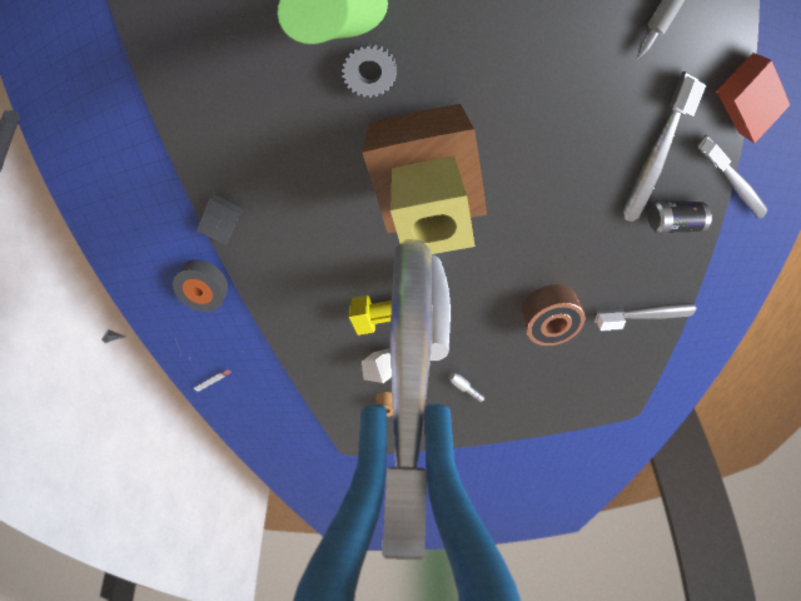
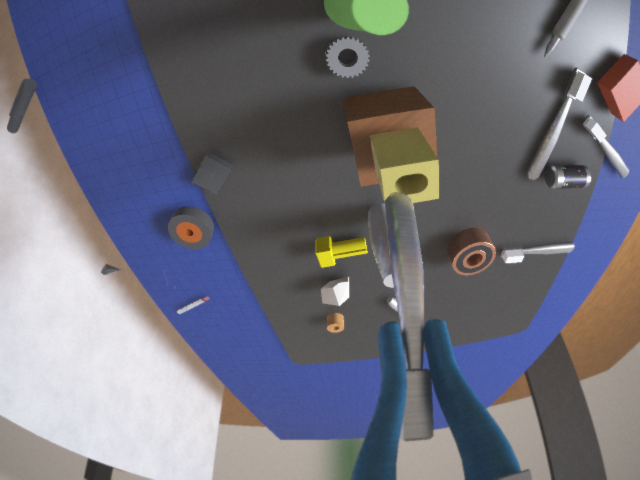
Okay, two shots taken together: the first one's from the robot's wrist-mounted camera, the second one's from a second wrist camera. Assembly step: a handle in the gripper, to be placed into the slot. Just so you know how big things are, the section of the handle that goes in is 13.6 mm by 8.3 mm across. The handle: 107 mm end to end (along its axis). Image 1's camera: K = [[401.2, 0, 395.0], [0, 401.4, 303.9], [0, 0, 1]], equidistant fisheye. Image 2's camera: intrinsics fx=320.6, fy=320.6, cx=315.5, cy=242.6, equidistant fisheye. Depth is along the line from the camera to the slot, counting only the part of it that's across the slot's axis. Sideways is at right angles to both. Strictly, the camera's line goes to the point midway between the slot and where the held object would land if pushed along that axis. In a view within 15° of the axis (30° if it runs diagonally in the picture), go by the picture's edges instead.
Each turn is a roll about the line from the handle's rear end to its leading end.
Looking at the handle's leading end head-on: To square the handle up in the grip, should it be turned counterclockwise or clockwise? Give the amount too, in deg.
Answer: 5 deg clockwise
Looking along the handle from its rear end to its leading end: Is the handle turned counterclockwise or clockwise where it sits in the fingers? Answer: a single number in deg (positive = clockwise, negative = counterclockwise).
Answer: 5
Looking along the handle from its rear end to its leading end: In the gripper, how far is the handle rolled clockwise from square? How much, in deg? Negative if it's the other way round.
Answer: 5
